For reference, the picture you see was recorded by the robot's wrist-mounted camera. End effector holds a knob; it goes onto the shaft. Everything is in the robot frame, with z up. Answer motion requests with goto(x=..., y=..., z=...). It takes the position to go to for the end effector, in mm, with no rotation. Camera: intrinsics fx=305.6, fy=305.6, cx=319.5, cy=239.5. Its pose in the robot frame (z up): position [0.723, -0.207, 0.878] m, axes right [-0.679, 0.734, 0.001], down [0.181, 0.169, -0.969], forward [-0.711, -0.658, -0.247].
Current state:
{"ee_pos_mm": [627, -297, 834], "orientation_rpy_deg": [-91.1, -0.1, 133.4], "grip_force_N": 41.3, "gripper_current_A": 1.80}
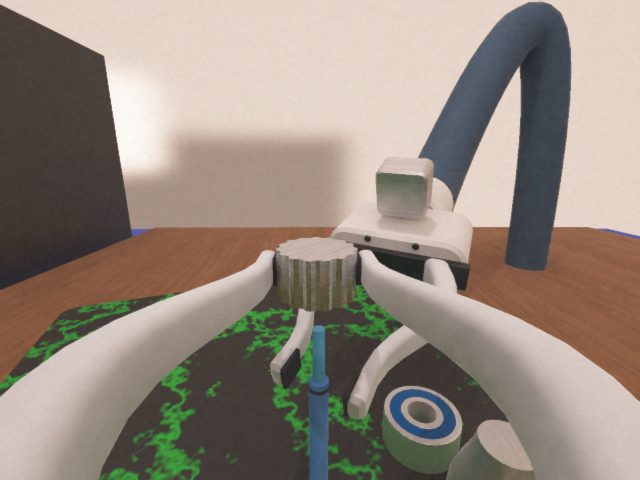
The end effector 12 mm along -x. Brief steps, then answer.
Now at [627, -297, 834]
Move by [-12, 0, 0]
x: 627 - 12 = 615
y: -297 + 0 = -297
z: 834 + 0 = 834
=> goto(x=615, y=-297, z=834)
